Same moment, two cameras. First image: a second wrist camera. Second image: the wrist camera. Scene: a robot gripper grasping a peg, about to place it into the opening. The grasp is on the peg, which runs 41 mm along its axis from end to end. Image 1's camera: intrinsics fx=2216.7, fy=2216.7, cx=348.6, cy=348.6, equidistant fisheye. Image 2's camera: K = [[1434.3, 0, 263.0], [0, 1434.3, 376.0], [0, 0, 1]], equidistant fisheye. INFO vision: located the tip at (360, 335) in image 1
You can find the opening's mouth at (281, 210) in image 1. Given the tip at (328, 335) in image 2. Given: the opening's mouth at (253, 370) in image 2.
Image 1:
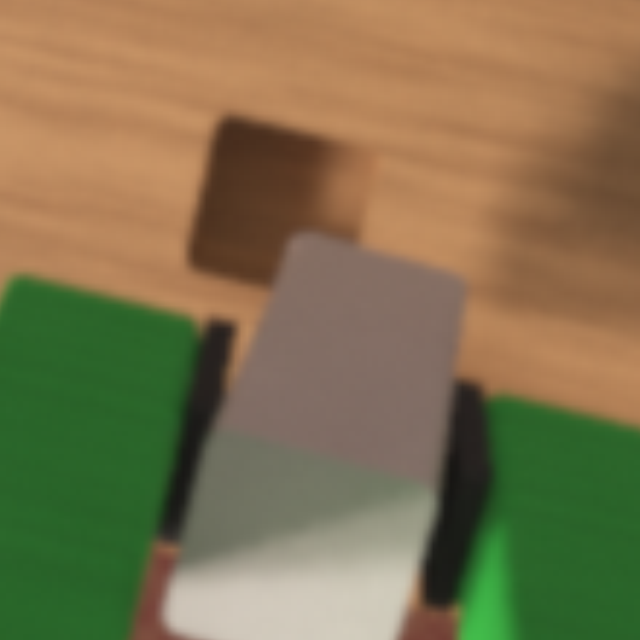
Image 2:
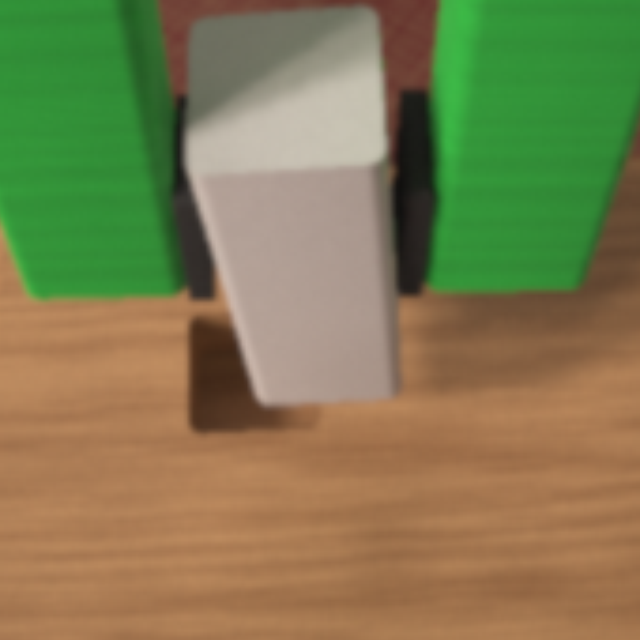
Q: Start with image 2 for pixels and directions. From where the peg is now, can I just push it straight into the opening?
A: Not yet. Tilt the peg's back end 3° to the right, pivoting on its tip. Shift the peg 8 mm to the left and 4 mm further from the camera. Then guide it straight in.
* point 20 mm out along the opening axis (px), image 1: (262, 286)
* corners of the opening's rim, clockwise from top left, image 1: (217, 110), (384, 150), (345, 308), (181, 269)
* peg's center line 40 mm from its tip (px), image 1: (299, 551)
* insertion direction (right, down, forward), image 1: [0.04, -0.34, 0.94]
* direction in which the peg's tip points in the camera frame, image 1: [0.10, -0.33, 0.94]
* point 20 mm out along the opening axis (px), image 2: (238, 283)
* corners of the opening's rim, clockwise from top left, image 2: (187, 315), (316, 308), (321, 428), (188, 434)
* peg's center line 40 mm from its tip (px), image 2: (285, 96)
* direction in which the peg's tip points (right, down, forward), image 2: [0.11, 0.40, 0.91]
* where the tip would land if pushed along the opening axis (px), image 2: (331, 397)
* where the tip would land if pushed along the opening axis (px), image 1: (367, 274)
